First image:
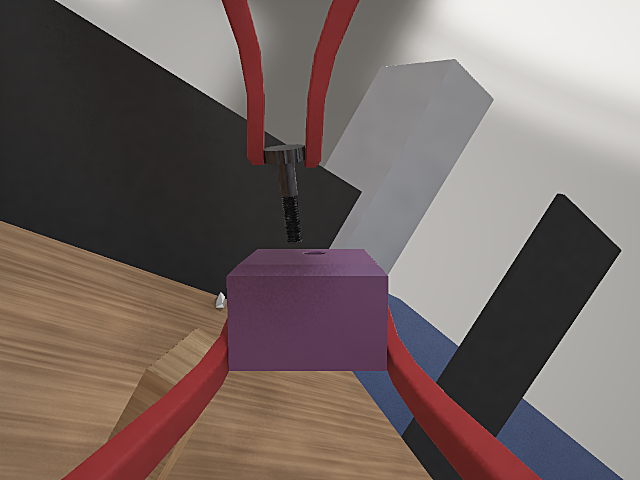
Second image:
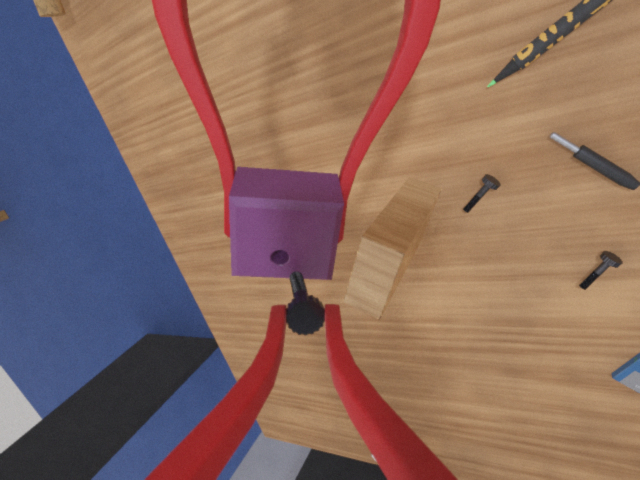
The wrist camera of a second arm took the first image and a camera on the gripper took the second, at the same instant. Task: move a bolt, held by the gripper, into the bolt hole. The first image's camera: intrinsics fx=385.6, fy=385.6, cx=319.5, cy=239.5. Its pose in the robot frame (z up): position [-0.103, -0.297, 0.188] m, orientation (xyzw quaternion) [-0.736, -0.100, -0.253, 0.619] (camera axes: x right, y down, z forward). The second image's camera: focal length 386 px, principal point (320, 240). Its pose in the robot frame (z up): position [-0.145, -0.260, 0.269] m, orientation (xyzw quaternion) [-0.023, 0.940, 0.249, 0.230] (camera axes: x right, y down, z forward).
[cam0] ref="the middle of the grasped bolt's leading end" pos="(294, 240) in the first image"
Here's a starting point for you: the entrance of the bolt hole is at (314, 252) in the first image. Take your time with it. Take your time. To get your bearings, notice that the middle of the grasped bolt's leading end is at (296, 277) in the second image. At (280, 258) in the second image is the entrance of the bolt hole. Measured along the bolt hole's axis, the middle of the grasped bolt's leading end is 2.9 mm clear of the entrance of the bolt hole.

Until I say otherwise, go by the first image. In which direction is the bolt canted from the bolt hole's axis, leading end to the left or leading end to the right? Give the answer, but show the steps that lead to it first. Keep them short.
Leading end at (294, 240)
20 mm back along its center line: (287, 176)
If it were straight, that would be at (294, 174)
The difference has a component of 6.4 px to the left
At about 3.41 px/mm, that's 6.4 / 3.41 = 1.9 mm
Its tail end leans asin(1.9 / 20) = 5° that way, so its leading end points to the right
Answer: right
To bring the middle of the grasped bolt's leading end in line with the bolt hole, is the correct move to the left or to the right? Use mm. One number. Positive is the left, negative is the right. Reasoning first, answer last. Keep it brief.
Leading end at (294, 240), bolt hole at (314, 252)
Gap along the axis ≈ 2.9 mm
Pushed straight in, it lands at (294, 249)
Its miss has a component of 19.8 px to the left
Scale that way ≈ 3.35 px/mm
Offset = 19.8 / 3.35 = 5.9 mm
Answer: -5.9
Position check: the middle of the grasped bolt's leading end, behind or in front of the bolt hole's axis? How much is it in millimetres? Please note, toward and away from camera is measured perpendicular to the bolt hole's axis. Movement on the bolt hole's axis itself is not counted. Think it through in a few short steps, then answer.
The first image: leading end at (294, 240), bolt hole at (314, 252)
The second image: leading end at (296, 277), bolt hole at (280, 258)
Let g be the gap along the axis, d the offset away from the first image's camera, and s the offset to the right in the first image
s ≈ -5.9 mm
In the first image it looks 3.7 mm out along the axis: 0.99 g + 0.14 d = 3.7
In the second image it looks 6.6 mm out along the axis: 0.61 g + 0.79 d + 0.03 s = 6.6
Solving: g = 2.8 mm, d = 6.4 mm
Answer: behind, 6.4 mm
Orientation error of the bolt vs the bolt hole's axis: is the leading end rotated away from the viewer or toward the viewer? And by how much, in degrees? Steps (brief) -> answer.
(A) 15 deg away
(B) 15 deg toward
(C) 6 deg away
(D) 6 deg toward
If it were straight, the bolt would be seen about 84° from end-on
It's seen about 69° from end-on
Its tail end leans 84 - 69 = 15° toward the viewer, so its leading end points away from the viewer
Answer: A
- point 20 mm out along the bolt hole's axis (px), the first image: (314, 183)
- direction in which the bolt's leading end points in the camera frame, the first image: [0.08, 0.93, 0.36]
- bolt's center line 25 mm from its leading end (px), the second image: (304, 312)
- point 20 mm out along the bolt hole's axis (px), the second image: (278, 296)
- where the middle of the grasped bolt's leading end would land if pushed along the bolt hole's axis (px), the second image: (296, 272)
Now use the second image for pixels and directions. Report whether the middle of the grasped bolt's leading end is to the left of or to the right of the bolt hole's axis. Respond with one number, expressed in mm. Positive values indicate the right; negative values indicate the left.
5.9
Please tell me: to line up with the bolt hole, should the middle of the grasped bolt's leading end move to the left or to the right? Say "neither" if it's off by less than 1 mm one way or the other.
left
